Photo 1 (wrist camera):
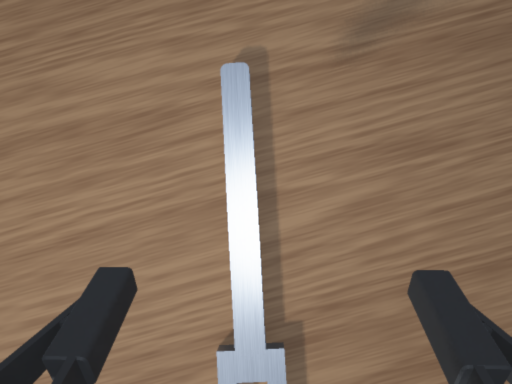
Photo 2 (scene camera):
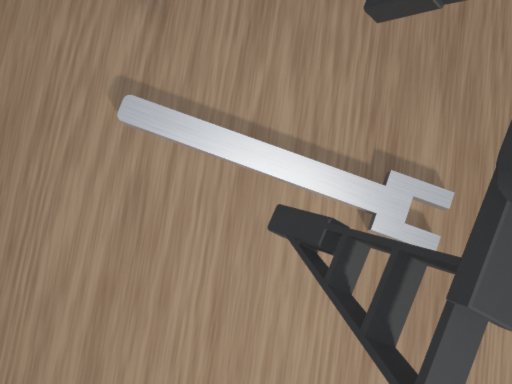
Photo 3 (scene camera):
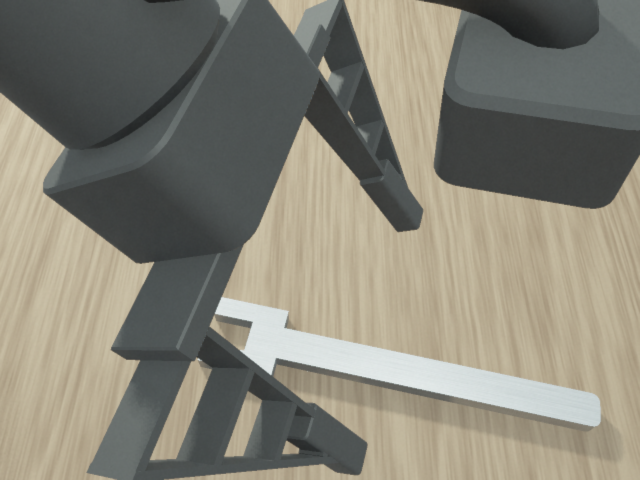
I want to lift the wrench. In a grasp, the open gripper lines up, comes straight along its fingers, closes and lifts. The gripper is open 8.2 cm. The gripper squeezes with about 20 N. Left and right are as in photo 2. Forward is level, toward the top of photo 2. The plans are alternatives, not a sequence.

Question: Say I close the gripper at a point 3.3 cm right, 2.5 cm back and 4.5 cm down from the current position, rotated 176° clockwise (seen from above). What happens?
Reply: The fingers miss it, and close on air.

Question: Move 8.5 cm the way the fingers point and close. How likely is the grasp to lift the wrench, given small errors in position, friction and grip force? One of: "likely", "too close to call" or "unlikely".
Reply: likely

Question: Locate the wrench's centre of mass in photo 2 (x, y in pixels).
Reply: [294, 170]
